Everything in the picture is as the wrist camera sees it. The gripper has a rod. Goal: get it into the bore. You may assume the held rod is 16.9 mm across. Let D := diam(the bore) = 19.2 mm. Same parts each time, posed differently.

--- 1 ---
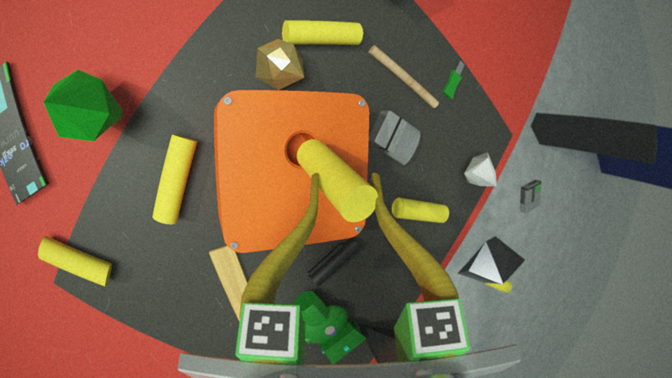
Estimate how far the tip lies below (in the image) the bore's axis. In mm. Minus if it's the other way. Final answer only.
1
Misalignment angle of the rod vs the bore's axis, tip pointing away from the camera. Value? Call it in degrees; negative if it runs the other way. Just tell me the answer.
-6
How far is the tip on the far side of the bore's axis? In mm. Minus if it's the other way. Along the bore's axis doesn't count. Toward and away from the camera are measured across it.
2
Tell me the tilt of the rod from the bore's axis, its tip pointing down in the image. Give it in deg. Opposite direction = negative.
-15

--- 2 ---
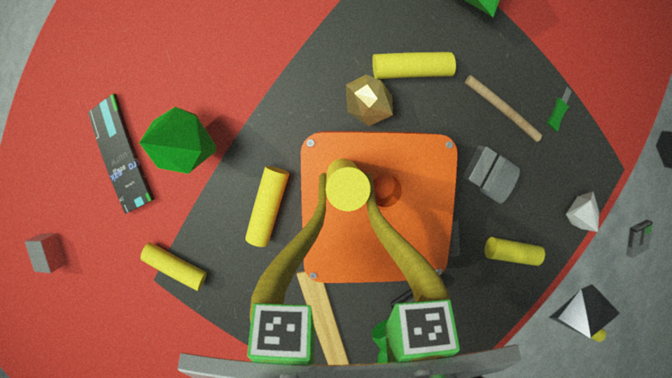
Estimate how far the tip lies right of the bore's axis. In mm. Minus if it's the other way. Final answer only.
-25
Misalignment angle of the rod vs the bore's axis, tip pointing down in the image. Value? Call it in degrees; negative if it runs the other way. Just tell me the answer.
2
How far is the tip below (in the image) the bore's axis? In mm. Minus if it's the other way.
-11
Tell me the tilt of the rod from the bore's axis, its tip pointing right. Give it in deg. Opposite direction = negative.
0

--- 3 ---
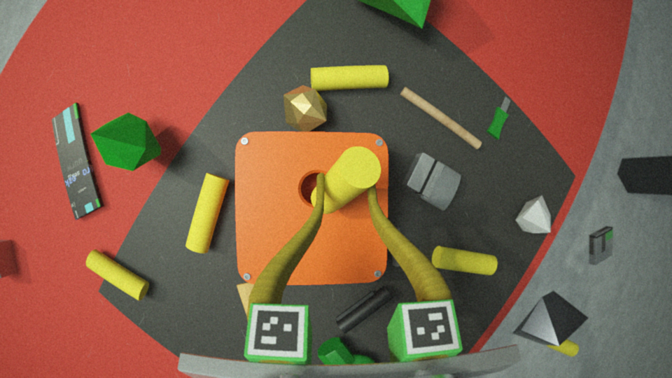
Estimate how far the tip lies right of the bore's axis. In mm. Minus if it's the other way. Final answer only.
4
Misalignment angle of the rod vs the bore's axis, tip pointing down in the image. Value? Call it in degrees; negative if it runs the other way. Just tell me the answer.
16
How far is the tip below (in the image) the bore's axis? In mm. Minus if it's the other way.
5
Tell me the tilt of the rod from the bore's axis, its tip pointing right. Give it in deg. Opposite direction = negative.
-9

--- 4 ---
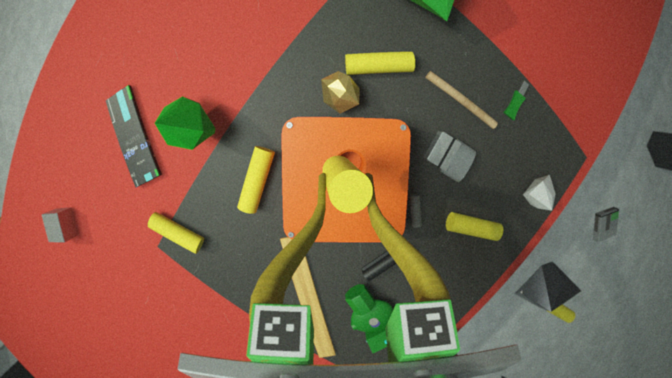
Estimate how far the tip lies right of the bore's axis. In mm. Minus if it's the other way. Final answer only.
-10
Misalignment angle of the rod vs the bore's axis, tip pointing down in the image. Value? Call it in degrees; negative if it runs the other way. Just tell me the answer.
0
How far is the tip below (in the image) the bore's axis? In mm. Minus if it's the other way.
-3
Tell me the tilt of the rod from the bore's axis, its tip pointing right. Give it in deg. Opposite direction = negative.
-4
